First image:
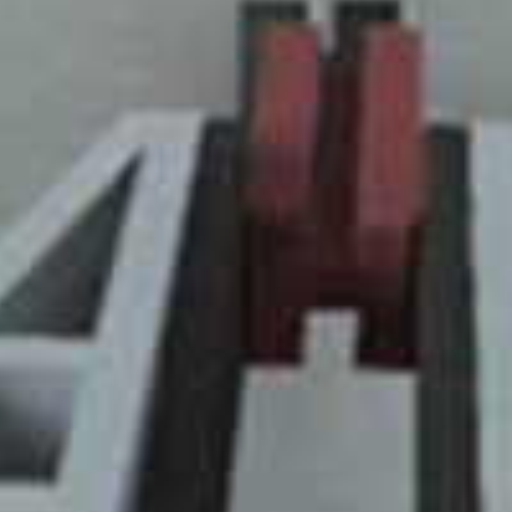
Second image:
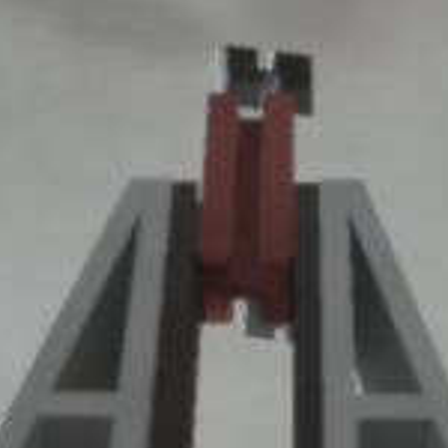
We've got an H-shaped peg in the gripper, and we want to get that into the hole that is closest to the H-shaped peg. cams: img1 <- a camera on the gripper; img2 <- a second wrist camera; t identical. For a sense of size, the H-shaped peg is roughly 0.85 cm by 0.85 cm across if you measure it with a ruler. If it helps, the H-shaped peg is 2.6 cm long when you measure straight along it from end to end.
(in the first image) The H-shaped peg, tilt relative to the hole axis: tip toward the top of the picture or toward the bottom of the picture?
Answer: Up
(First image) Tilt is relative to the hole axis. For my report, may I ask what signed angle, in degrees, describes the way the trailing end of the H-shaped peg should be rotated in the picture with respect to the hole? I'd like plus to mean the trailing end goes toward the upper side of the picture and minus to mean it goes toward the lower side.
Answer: +16°
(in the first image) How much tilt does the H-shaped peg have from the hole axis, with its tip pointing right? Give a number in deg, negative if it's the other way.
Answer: 10
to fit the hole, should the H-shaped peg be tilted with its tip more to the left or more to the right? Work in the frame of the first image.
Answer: left
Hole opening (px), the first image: (323, 83)
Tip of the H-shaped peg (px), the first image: (343, 93)
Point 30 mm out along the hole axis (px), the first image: (419, 139)
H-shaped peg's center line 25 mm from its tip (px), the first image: (330, 289)
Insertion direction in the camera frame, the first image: [-0.14, 0.04, 0.99]
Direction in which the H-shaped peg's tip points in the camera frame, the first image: [0.05, -0.25, 0.97]
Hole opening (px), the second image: (265, 81)
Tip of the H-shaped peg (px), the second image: (252, 124)
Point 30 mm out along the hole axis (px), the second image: (204, 331)
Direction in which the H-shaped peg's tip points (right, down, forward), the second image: [0.00, -0.68, 0.73]
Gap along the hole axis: 6 mm
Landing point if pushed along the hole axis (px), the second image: (262, 80)
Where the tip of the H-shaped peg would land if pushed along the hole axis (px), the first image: (327, 84)
